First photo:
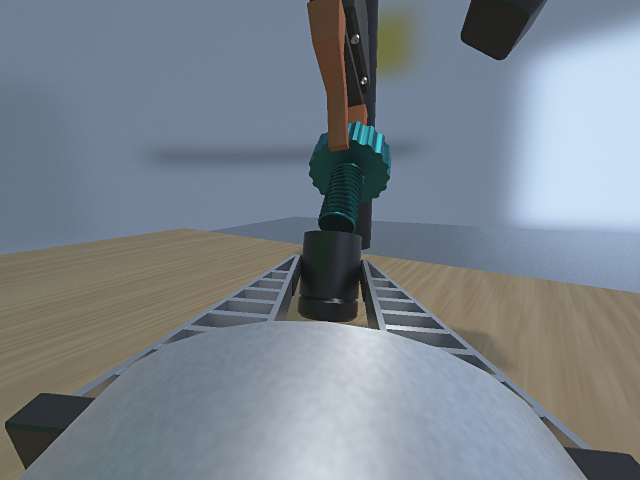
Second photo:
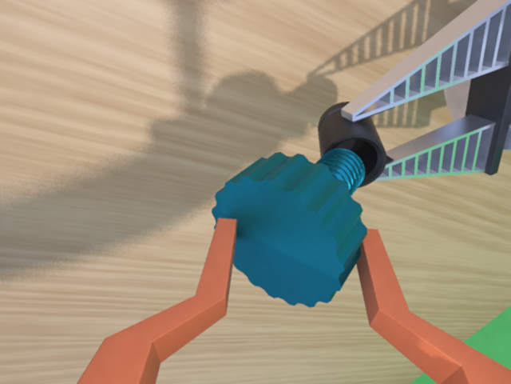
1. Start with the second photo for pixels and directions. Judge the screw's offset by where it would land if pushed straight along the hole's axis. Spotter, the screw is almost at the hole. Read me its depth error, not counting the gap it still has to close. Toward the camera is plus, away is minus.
+2.0 mm

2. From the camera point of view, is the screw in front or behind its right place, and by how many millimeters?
In front, 2.0 mm

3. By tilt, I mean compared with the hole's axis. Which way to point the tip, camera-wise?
Toward the camera.

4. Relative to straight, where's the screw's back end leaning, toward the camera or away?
It's leaning toward the camera.

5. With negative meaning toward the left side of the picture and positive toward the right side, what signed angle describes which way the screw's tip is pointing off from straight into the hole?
+26.8°

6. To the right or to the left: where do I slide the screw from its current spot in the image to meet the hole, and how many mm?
To the right, 4.6 mm

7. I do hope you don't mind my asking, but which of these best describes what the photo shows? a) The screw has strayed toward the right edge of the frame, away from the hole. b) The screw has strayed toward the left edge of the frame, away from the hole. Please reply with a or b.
b

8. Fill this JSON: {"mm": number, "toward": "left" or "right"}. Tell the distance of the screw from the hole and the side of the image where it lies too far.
{"mm": 4.6, "toward": "left"}
